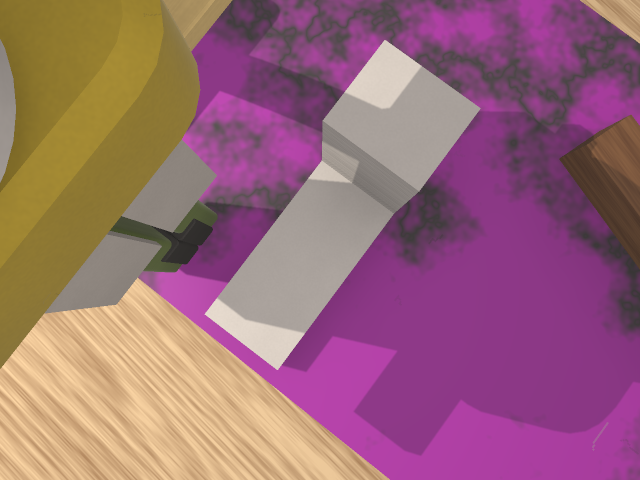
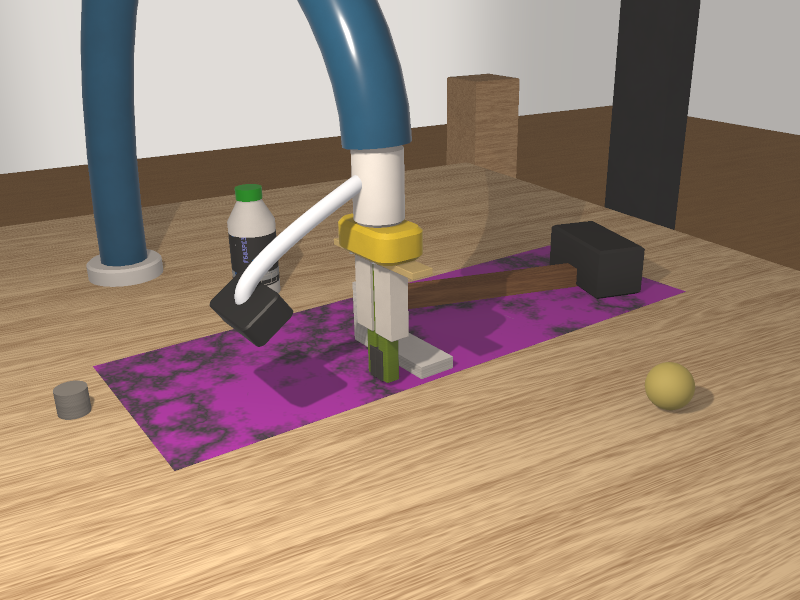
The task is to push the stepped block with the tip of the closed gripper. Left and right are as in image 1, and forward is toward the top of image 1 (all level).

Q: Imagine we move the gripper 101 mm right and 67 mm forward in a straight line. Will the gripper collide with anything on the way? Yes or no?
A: Yes
